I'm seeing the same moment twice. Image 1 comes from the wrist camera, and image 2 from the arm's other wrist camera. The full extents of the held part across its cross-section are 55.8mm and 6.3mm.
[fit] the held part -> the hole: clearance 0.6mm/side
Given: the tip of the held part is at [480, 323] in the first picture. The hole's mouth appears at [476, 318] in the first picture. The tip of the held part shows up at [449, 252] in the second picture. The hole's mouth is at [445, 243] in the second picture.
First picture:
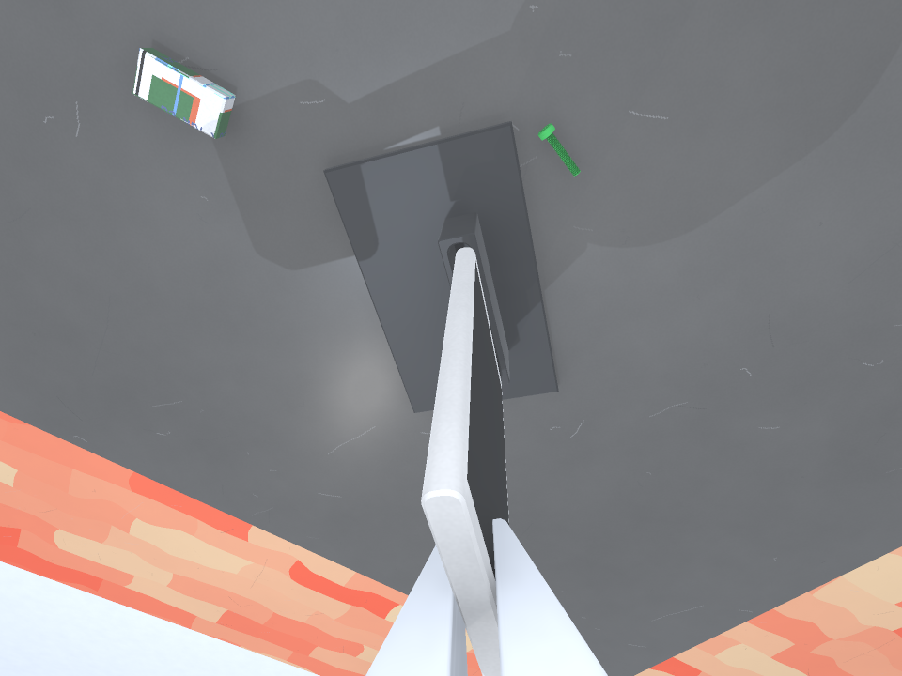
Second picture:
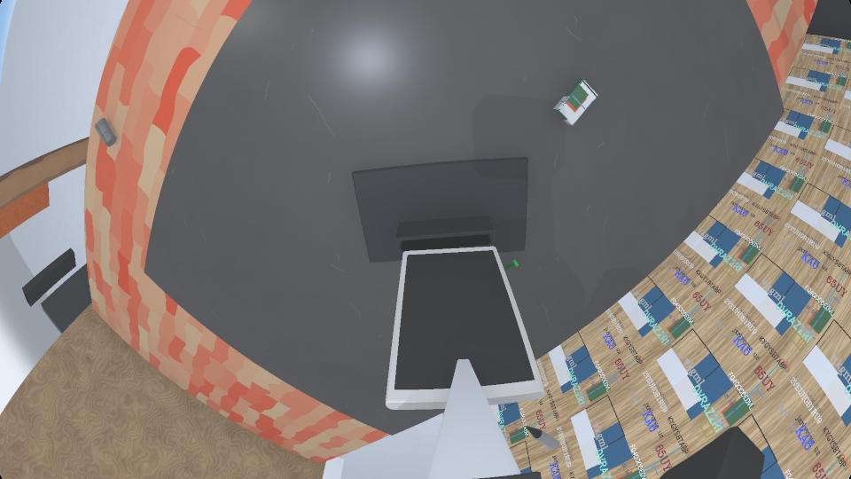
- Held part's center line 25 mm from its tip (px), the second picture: [452, 277]
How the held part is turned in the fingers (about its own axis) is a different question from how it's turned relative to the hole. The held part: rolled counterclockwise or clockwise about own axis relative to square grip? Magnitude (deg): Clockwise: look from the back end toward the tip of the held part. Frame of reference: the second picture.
1° clockwise
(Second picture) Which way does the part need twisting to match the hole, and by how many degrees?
Counterclockwise, 2°
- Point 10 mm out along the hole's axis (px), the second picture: [446, 251]
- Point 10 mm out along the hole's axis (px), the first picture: [475, 332]
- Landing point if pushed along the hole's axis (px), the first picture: [481, 312]
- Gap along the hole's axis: 8.2 mm
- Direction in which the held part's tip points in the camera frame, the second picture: [0.00, -0.49, 0.87]
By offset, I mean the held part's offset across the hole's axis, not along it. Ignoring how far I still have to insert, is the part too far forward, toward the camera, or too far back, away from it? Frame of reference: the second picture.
It's too far back.
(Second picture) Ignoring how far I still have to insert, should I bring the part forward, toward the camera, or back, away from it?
I should bring it forward.
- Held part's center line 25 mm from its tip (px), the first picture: [479, 363]
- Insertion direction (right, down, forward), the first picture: [0.07, -0.52, 0.85]
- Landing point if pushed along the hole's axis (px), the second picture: [449, 246]
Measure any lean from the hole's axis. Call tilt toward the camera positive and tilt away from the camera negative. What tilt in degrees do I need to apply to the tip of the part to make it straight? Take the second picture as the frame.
-2°
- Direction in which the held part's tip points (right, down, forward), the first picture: [0.05, -0.51, 0.86]
